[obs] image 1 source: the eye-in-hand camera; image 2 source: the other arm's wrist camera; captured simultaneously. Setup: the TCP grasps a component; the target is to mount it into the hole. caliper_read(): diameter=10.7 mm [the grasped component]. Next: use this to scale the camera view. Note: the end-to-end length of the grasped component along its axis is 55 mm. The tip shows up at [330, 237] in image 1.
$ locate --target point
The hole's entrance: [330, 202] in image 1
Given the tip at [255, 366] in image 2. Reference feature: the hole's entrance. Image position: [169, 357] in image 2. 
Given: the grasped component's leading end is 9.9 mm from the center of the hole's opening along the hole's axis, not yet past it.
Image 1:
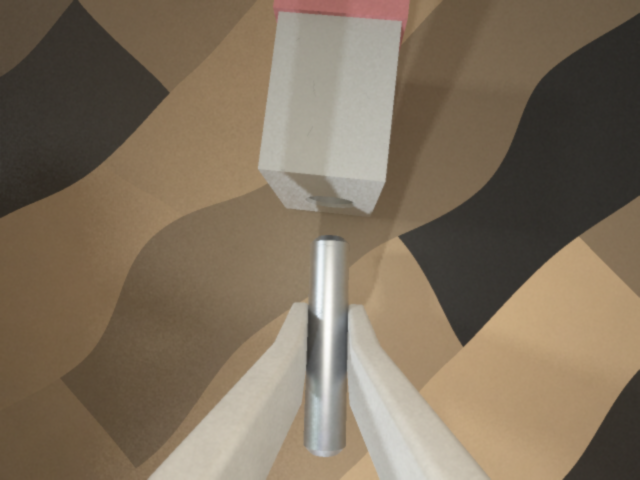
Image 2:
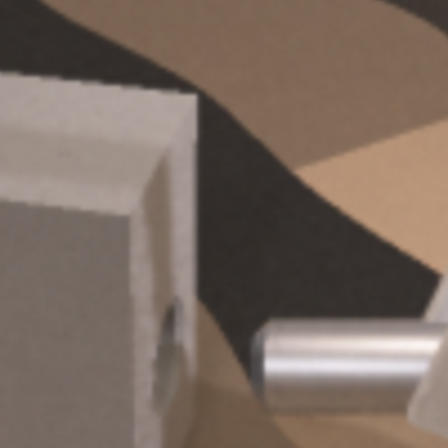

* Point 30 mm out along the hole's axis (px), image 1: [318, 310]
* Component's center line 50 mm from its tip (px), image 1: [324, 431]
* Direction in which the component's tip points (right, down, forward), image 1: [0.03, -0.98, 0.19]
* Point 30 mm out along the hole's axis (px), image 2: [428, 394]
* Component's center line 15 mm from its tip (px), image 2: [386, 368]
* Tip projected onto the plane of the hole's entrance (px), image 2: [171, 354]
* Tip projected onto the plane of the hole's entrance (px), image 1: [334, 202]

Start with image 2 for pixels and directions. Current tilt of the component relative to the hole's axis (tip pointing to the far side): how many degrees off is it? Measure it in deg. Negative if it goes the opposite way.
-1

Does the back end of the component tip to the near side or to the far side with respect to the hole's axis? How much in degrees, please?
Far side, 1°

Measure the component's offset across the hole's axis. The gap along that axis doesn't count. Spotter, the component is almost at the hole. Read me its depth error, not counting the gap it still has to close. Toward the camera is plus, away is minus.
-1 mm

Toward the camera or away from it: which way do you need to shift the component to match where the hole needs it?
Toward

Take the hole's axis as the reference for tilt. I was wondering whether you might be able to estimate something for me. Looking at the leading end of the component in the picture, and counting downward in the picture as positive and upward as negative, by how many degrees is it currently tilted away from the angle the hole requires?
+7°

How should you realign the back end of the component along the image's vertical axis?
Tilt it down
